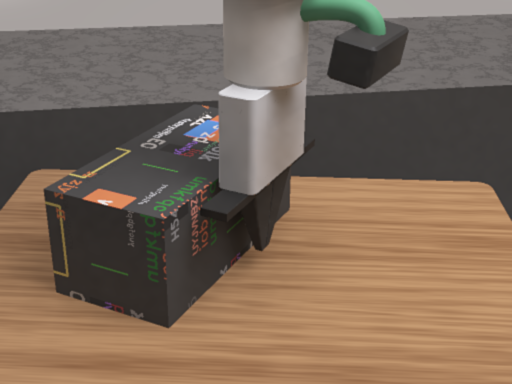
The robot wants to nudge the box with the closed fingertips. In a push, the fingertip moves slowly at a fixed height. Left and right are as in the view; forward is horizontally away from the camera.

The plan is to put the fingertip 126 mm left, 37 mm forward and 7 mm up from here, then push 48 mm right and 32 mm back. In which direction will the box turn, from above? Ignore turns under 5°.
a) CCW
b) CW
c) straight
a
